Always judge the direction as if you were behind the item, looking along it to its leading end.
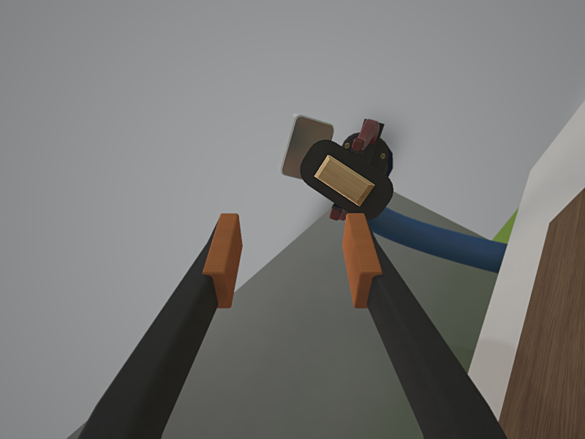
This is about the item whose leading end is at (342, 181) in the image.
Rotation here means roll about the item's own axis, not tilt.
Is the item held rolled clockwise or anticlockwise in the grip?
anticlockwise

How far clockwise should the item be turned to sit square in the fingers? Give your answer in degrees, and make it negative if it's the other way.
16
